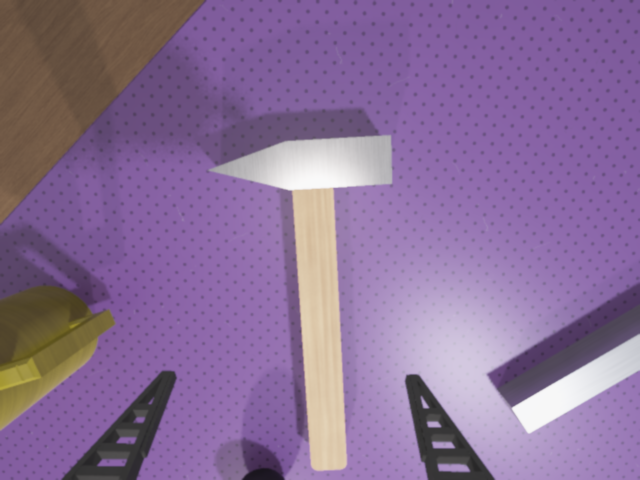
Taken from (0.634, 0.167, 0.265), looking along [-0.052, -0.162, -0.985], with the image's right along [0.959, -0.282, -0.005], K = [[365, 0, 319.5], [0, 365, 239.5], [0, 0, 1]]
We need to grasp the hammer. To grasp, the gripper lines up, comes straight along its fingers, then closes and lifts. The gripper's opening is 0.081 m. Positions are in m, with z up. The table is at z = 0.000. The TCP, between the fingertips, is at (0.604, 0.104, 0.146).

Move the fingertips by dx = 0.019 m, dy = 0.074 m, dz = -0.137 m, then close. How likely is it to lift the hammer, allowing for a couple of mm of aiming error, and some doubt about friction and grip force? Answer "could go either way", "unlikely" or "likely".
unlikely
